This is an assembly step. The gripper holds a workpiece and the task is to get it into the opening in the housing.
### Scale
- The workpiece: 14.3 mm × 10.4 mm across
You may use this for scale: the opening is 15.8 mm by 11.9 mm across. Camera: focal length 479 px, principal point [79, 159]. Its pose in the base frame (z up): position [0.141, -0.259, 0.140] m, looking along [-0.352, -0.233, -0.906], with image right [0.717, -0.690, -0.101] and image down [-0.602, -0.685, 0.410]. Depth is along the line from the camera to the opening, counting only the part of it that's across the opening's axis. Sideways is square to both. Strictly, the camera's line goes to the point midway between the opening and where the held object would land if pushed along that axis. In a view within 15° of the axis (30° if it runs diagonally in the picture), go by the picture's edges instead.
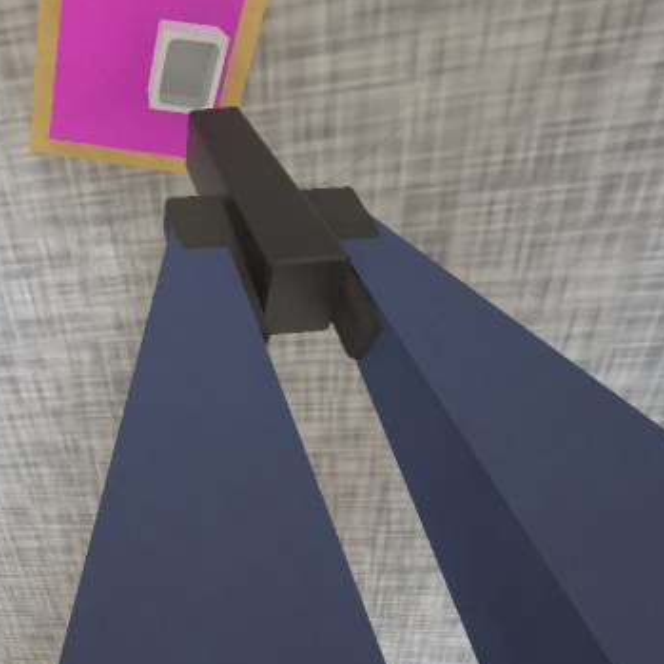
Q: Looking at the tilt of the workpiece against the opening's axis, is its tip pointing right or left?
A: Left
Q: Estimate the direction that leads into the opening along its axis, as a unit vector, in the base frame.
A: [0.00, 0.00, -1.00]
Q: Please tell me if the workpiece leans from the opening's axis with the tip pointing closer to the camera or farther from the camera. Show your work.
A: If it were straight, the workpiece would be seen about 23° from end-on
It's seen about 34° from end-on
Its rear end leans 34 - 23 = 11° farther from the camera, so its tip points closer to the camera
Answer: Closer
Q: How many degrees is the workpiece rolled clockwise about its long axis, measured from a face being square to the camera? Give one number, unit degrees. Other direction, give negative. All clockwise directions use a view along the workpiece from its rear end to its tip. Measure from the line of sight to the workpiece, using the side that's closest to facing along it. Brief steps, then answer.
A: Across its tip, its midline runs from [188, 140] to [233, 136]
Square to the camera, that would run from [190, 149] to [232, 127]
So it's rolled about 28° clockwise
Answer: 28
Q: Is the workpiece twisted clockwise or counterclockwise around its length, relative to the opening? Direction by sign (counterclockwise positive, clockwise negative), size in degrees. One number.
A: 10
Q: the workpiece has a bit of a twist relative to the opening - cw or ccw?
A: ccw
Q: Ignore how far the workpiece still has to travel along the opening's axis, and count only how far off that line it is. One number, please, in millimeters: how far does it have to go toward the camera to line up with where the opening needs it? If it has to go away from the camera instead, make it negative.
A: +9.5 mm
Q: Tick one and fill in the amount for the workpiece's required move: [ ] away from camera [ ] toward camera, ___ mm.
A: Toward camera, 9.5 mm
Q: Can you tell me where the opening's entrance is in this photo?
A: [187, 74]
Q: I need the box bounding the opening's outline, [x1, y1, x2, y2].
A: [156, 37, 221, 109]
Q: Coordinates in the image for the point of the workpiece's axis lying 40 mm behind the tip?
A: [291, 280]
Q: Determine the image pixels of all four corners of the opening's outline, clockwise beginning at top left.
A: [169, 37], [221, 44], [205, 109], [156, 103]
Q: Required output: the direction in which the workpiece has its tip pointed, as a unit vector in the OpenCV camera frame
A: [-0.04, -0.52, 0.85]
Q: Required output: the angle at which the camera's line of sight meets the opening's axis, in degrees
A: 16 degrees
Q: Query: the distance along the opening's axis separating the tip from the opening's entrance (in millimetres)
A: 17.9 mm
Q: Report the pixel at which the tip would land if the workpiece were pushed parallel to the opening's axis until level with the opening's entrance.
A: [200, 110]
